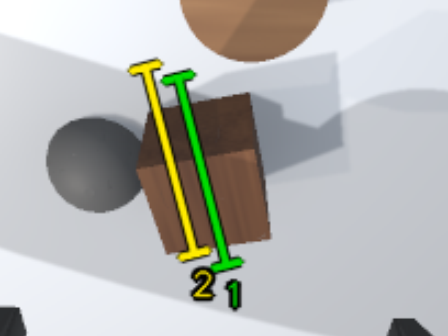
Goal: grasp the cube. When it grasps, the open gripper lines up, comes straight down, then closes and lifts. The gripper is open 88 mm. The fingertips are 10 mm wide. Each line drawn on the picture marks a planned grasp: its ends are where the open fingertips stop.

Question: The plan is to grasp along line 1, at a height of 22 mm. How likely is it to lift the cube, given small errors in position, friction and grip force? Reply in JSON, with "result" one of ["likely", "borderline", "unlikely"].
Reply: {"result": "likely"}
